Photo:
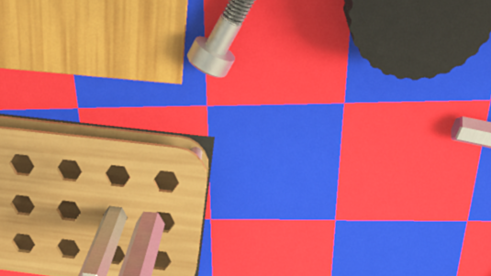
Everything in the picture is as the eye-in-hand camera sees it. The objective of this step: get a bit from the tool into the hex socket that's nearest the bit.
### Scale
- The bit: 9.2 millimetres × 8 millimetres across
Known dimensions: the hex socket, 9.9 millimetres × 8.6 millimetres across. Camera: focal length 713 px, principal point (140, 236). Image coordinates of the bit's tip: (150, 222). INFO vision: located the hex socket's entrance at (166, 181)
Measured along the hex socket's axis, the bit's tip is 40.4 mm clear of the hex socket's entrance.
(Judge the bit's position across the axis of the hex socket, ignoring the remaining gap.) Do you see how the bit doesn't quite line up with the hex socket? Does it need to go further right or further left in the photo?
It needs to go further right.

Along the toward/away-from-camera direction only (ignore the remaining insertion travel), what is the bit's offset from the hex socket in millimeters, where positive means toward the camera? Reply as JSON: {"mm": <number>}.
{"mm": 3.3}

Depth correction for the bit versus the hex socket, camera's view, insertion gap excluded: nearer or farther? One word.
farther

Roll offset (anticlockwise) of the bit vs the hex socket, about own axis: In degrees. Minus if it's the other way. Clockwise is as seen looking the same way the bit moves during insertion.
4
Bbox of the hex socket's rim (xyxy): [153, 170, 178, 192]
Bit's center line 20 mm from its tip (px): (141, 252)
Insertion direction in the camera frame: [0.14, -0.47, 0.87]
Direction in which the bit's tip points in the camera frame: [0.14, -0.46, 0.88]
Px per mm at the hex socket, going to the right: 2.7
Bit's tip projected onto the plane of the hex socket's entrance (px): (164, 173)
